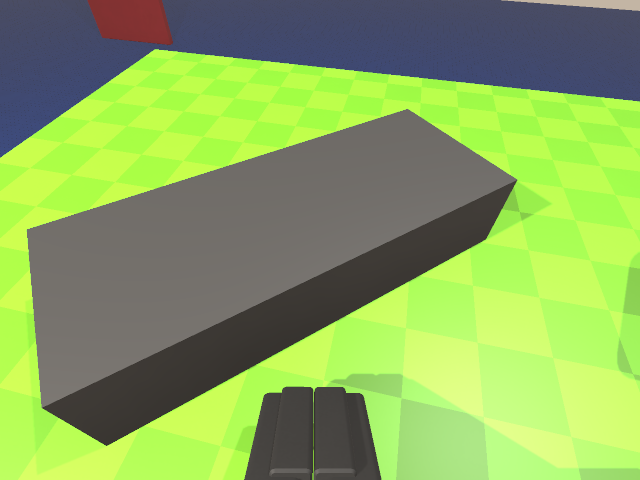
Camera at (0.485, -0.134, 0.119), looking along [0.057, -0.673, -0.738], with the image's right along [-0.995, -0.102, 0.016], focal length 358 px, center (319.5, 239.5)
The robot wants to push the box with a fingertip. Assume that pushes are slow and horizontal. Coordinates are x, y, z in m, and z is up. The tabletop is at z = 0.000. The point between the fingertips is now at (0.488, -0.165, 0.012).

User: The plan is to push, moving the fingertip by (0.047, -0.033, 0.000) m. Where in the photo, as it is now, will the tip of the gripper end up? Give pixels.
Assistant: (191, 299)

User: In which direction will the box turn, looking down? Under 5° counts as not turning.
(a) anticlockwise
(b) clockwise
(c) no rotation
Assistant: b
